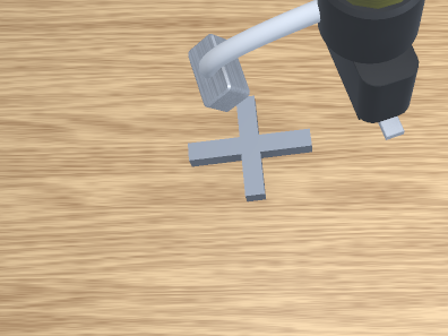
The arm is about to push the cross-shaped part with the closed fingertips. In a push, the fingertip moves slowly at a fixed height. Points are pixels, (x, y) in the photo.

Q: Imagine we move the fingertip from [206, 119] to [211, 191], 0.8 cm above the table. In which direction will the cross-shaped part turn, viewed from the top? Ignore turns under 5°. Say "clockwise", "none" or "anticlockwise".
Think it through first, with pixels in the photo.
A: In the photo, it goes mostly down.
The center of mass is at [250, 147].
The push's line passes left of the center of mass.
Pushing down, left of the center of mass, turns it counterclockwise.
Answer: anticlockwise
